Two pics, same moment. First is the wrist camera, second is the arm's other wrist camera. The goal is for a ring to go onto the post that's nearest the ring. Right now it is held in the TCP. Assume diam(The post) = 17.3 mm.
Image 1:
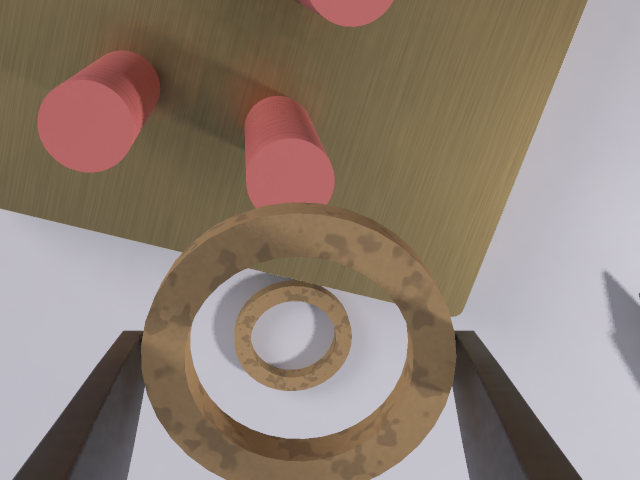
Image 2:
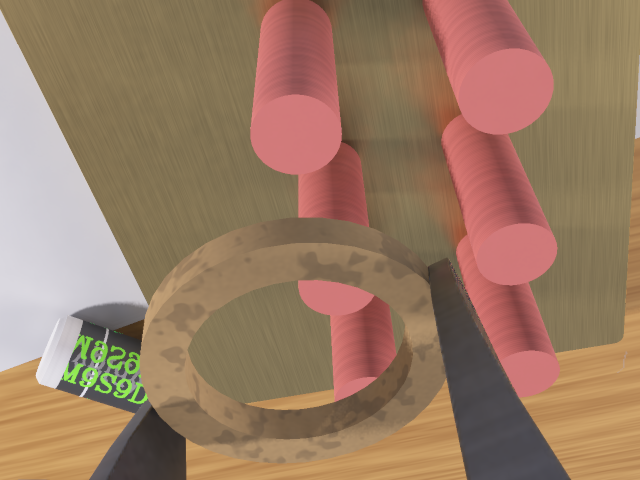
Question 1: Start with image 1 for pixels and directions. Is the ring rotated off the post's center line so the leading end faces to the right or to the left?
right

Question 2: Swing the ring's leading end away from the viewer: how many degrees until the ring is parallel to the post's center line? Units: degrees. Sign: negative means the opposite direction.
-3

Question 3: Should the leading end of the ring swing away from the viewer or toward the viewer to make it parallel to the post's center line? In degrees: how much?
toward, 3 degrees

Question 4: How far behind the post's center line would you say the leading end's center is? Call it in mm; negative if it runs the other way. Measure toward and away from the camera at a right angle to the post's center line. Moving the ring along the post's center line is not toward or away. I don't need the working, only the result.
4

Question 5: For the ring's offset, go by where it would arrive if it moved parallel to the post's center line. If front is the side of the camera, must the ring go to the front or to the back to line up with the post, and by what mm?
To the front, 4 mm.

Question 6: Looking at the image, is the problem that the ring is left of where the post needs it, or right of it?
It's left of it.

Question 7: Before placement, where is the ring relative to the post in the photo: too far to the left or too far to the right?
It's too far to the left.
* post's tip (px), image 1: (290, 181)
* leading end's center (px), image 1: (299, 345)
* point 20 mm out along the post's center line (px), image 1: (298, 214)
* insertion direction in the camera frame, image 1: [-0.10, -0.35, 0.93]
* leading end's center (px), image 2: (297, 338)
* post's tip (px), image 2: (296, 136)
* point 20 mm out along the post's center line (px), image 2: (295, 196)
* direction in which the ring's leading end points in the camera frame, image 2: [-0.11, -0.61, 0.79]
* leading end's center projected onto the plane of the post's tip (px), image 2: (297, 111)
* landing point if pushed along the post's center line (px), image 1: (276, 203)

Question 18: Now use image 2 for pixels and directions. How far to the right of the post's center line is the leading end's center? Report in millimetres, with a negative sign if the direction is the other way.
0

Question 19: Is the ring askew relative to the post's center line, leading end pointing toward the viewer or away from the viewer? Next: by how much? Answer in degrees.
away, 1 degree

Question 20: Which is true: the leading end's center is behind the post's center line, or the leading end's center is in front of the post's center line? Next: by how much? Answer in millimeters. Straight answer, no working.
in front, 5 mm

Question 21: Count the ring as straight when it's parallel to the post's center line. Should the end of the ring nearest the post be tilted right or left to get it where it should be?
right

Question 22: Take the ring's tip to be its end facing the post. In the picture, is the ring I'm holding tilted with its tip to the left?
Yes
